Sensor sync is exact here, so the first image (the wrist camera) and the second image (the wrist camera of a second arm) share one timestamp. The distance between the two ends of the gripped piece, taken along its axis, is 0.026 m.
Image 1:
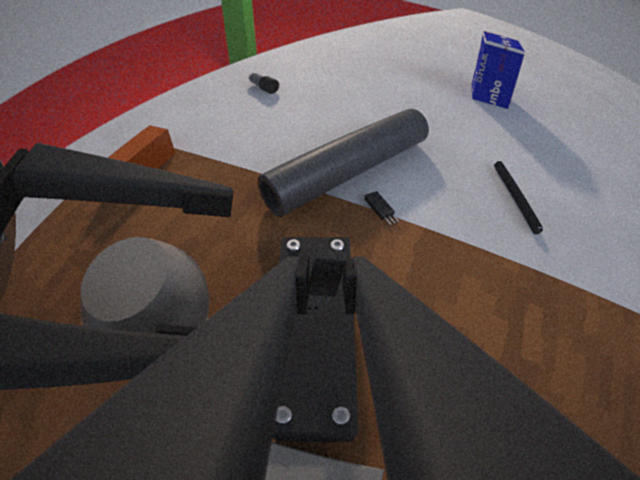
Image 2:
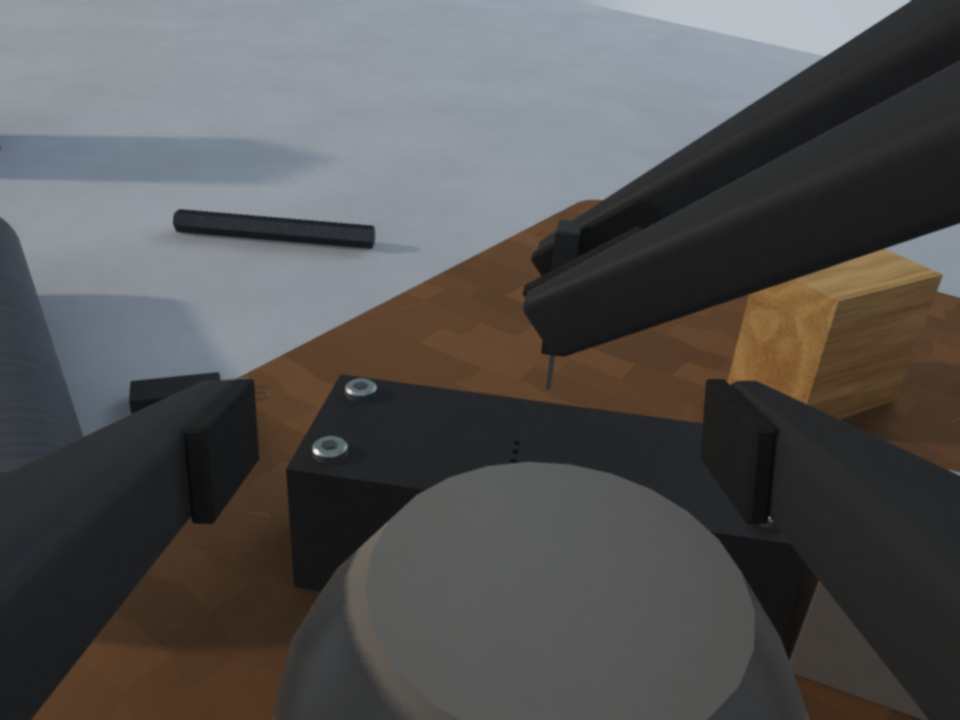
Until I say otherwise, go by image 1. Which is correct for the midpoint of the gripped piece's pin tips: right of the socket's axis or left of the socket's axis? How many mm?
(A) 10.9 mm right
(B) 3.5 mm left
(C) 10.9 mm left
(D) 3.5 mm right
D
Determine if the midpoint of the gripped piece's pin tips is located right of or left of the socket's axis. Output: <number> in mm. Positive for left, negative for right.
-3.5
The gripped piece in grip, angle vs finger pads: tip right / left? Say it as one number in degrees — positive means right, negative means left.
-8
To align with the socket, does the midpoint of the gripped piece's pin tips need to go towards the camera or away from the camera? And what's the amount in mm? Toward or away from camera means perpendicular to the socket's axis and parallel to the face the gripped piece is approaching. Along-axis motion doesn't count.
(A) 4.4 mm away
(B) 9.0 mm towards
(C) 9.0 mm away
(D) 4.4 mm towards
A
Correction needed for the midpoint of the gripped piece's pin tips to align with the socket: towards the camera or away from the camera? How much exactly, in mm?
Away, 4.4 mm
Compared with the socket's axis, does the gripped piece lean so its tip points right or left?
Left
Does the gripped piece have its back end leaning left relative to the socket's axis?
No
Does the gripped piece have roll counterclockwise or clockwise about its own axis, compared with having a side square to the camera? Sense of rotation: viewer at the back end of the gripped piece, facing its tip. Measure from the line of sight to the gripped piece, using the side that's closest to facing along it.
Counterclockwise
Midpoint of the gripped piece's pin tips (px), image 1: (319, 301)
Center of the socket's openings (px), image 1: (309, 308)
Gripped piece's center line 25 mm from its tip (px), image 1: (330, 256)
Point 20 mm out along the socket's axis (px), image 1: (307, 278)
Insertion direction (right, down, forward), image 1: [0.00, 0.63, 0.77]
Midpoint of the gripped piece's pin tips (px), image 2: (549, 382)
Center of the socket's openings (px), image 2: (515, 451)
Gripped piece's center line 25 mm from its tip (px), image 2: (567, 232)
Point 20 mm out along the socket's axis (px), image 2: (526, 347)
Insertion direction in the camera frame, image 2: [-0.06, 0.86, 0.51]
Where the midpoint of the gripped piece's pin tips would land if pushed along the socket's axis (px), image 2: (542, 441)
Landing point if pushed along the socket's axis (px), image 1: (319, 317)
